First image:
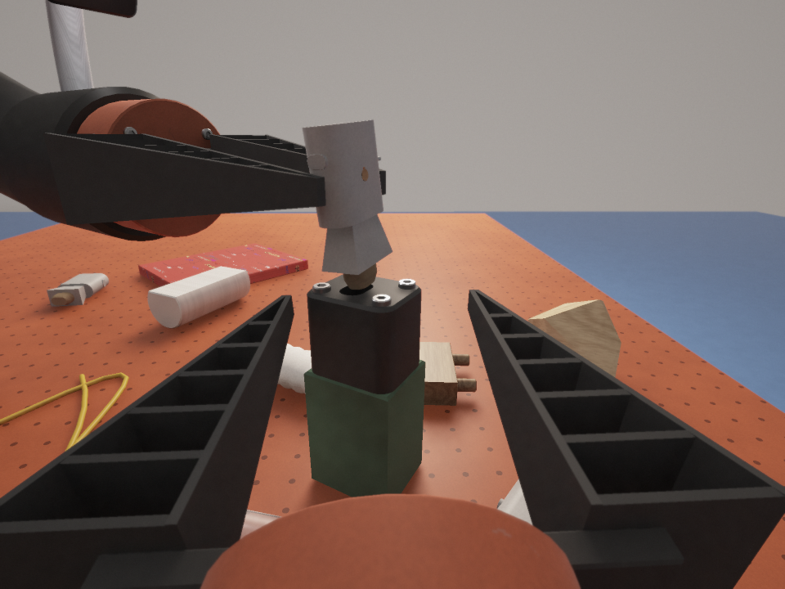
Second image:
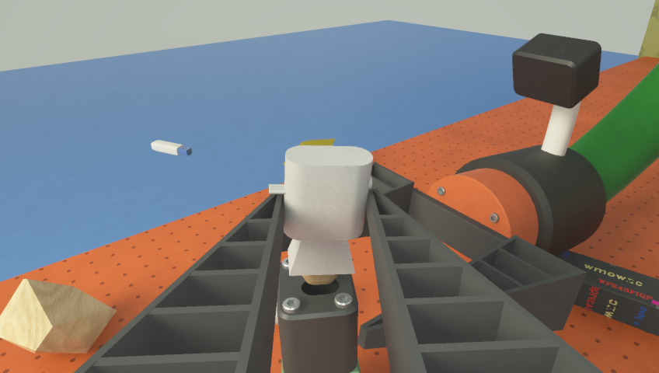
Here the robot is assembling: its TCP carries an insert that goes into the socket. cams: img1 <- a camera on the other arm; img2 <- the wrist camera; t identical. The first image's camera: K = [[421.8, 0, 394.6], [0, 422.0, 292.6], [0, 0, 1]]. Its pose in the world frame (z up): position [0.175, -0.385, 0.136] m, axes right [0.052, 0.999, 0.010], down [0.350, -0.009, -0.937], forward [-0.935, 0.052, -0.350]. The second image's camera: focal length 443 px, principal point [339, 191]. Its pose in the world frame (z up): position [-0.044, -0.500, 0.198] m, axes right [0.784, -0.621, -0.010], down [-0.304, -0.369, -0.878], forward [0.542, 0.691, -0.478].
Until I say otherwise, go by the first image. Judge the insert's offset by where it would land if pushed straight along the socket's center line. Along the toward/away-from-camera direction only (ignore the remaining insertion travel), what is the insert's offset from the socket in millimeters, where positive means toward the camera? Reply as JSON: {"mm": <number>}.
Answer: {"mm": 1.1}
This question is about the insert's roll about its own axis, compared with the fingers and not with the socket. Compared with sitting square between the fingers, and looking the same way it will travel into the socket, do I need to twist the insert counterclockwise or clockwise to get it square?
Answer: clockwise
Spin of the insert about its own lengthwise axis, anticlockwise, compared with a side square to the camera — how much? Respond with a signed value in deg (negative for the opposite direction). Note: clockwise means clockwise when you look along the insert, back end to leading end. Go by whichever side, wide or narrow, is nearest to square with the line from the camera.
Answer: -34
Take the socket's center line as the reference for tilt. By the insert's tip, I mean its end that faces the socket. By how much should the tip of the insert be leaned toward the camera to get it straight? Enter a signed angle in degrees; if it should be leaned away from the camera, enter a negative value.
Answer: 2°
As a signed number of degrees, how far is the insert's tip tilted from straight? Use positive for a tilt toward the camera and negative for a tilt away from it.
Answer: -2°
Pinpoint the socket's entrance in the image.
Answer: [356, 288]
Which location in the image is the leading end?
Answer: [362, 283]
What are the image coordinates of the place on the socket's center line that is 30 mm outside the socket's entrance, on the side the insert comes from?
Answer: [354, 204]
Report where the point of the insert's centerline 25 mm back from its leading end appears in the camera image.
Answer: [352, 214]
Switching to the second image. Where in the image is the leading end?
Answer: [319, 278]
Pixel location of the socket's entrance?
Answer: [320, 286]
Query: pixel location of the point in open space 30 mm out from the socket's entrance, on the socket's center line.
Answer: [317, 220]
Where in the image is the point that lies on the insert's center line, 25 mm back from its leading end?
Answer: [323, 226]
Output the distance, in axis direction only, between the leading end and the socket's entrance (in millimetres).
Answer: 2.3
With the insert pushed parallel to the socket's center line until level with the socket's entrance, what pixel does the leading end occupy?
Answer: [319, 282]
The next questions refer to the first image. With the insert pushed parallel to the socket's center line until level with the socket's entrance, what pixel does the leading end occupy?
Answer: [362, 289]
